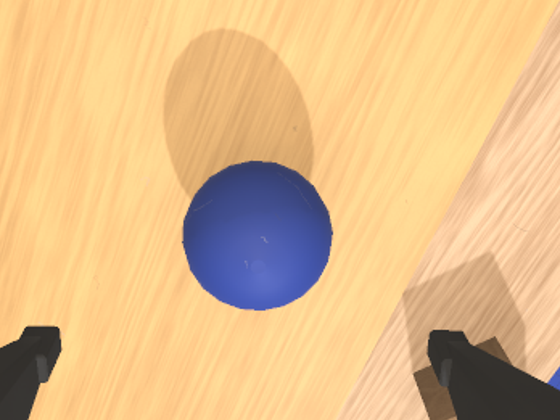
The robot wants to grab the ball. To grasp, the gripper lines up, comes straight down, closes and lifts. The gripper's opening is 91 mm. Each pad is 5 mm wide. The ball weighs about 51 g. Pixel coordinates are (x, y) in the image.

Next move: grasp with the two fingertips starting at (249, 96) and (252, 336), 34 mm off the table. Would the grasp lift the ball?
Yes.
